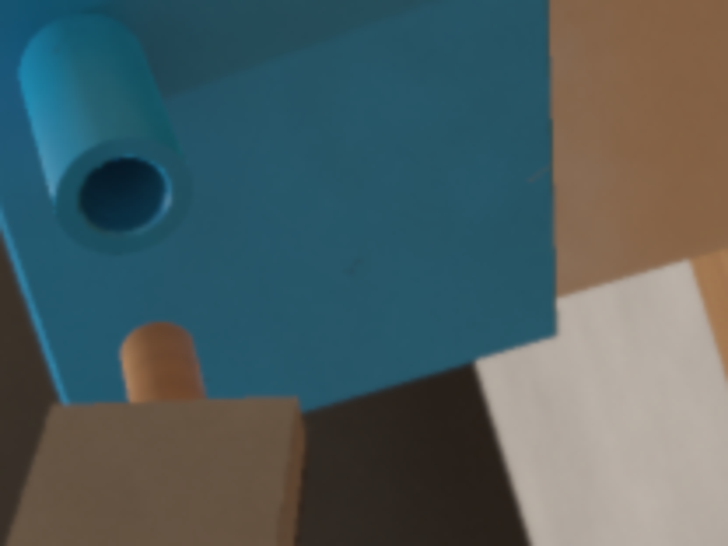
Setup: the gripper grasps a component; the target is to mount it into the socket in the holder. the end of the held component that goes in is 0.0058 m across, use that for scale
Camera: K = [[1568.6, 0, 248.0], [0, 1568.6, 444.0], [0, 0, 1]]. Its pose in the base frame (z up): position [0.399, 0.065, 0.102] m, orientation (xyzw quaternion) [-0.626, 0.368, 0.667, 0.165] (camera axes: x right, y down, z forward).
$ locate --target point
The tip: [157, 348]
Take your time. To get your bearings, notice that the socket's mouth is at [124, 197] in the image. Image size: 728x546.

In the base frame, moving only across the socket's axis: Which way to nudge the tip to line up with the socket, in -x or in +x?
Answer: +x
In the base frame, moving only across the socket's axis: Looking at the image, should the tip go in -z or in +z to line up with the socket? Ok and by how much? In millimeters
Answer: -z, 0.8 mm
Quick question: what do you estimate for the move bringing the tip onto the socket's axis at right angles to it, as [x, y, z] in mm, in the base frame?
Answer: [12.6, 0.0, -0.8]
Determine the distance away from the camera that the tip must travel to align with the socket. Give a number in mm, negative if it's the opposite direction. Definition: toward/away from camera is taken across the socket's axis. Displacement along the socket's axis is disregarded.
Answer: -12.6
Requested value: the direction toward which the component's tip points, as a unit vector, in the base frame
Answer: [0.01, 1.00, -0.07]
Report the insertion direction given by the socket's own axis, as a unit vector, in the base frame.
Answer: [0.00, 1.00, 0.00]
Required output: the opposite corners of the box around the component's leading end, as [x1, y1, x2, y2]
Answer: [120, 320, 193, 376]
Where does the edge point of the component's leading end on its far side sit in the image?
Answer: [165, 374]
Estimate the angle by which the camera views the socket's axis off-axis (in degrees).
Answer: 36 degrees
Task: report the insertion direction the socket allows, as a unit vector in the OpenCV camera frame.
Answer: [-0.24, -0.67, 0.70]
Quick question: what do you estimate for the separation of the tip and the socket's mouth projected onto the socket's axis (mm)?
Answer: 3.1 mm
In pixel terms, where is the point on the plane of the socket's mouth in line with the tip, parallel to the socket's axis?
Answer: [149, 324]
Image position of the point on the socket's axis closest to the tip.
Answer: [132, 221]
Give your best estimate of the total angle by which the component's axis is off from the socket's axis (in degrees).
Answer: 4 degrees
